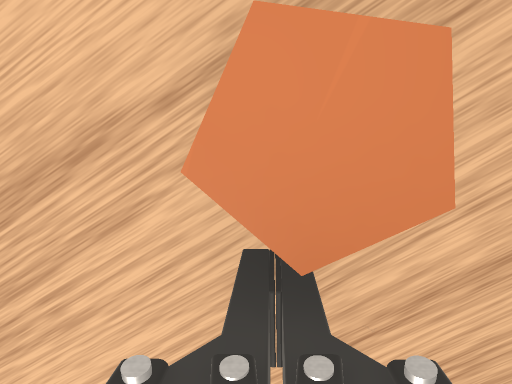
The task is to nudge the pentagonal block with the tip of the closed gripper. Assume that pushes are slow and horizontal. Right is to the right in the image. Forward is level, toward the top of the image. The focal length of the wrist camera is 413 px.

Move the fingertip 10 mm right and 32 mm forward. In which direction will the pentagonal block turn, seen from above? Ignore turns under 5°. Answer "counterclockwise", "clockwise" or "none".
counterclockwise
